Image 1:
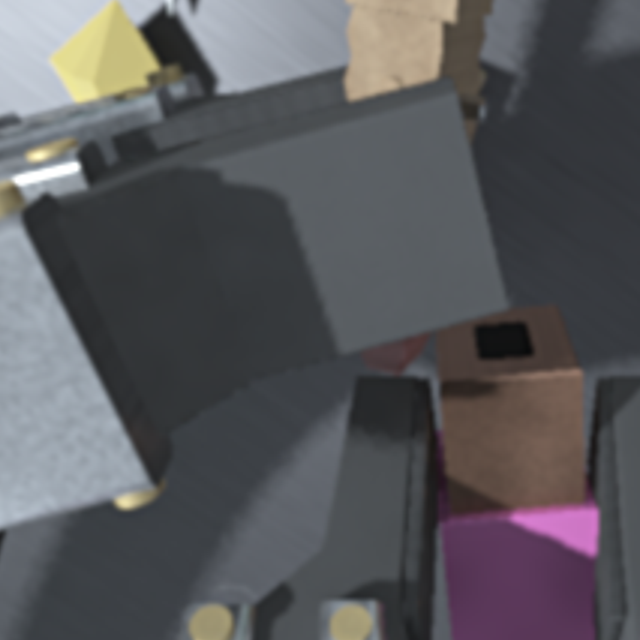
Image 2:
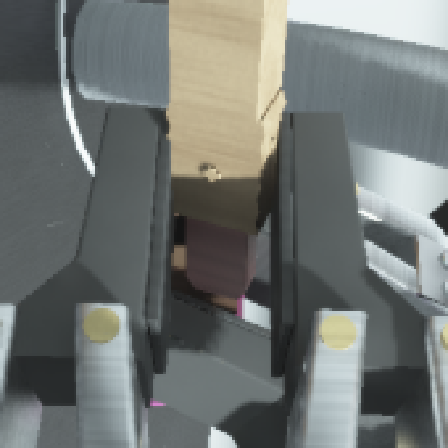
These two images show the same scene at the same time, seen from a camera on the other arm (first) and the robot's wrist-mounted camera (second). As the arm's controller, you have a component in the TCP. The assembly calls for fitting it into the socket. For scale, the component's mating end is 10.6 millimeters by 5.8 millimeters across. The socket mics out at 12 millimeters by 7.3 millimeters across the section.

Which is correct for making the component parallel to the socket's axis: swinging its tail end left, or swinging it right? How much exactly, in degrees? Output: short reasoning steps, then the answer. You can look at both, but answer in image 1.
Tip at (394, 359)
30 mm back along its center line: (415, 92)
If it were straight, that would be at (362, 91)
The difference has a component of 53.2 px right
At about 9.78 px/mm, that's 53.2 / 9.78 = 5.4 mm
Its tail end leans asin(5.4 / 30) = 10° that way, so its tip points left
Answer: Left, 10°
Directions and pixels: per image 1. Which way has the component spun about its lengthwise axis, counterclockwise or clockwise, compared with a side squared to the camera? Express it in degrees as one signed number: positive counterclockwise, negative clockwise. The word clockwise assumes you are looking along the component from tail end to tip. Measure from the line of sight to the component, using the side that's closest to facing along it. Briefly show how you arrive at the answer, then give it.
Across its tip, its midline runs from (377, 355) to (411, 363)
Square to the camera, that would run from (376, 357) to (412, 360)
So it's rolled about 19° clockwise
Answer: -19
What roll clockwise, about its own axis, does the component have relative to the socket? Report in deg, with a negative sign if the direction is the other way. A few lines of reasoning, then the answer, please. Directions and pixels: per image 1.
Across its tip, its midline runs from (377, 355) to (411, 363)
Matched to the socket, that would run from (376, 357) to (412, 360)
So it's rolled about 20° clockwise
Answer: 20
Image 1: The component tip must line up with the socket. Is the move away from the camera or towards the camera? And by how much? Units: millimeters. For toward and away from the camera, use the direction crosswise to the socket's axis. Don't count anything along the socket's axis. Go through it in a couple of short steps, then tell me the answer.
Image 1: tip at (394, 359), socket at (503, 340)
Image 2: tip at (220, 286), socket at (179, 230)
Let g be the gap along the axis, d the offset away from image 1's camera, and s the offset to the right in image 1
s ≈ -13.4 mm
In image 1 it looks -1.5 mm out along the axis: 0.92 g + 0.4 d + 0.02 s = -1.5
In image 2 it looks 6.7 mm across the axis (right is positive): -1.0 d + 0.08 s = 6.7
Solving: g = 2.0 mm, d = -7.8 mm
Answer: Away, 7.8 mm
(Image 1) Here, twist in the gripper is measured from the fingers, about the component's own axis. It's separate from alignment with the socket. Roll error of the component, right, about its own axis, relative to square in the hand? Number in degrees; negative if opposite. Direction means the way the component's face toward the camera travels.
-20
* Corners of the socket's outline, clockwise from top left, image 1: (472, 324), (526, 320), (536, 357), (477, 362)
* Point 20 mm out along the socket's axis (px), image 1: (493, 181)
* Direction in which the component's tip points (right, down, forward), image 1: [-0.13, 0.86, 0.50]
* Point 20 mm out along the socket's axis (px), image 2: (176, 154)
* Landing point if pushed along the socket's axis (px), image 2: (220, 292)
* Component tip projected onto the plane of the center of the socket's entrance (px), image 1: (396, 374)
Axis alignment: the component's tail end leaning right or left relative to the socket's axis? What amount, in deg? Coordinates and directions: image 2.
Right, 1°
